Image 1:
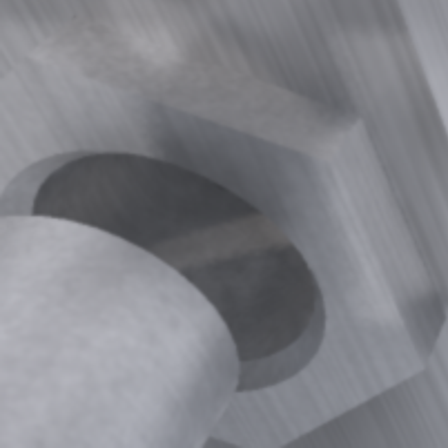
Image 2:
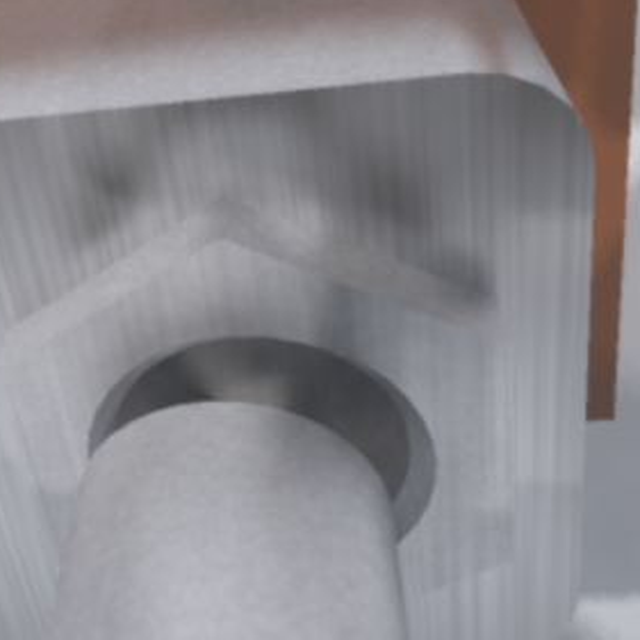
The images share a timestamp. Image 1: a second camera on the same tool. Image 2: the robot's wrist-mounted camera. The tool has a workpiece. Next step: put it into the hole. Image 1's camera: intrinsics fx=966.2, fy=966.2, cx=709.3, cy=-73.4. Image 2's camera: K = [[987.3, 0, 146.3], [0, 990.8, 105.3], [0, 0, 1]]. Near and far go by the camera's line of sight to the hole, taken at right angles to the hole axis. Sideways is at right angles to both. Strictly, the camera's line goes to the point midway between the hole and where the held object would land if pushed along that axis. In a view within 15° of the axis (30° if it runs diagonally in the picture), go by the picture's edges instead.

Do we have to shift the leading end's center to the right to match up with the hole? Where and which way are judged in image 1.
yes
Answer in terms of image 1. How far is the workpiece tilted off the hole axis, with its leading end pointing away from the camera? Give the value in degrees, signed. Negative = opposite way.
1
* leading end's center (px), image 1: [89, 331]
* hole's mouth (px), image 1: [161, 281]
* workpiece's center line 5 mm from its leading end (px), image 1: [48, 381]
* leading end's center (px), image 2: [232, 520]
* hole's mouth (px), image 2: [258, 468]
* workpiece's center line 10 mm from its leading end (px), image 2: [227, 628]
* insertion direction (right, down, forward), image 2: [0.11, -0.47, 0.87]
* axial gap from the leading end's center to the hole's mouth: 6.6 mm
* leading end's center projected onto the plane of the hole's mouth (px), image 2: [234, 459]
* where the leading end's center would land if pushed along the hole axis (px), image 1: [136, 272]
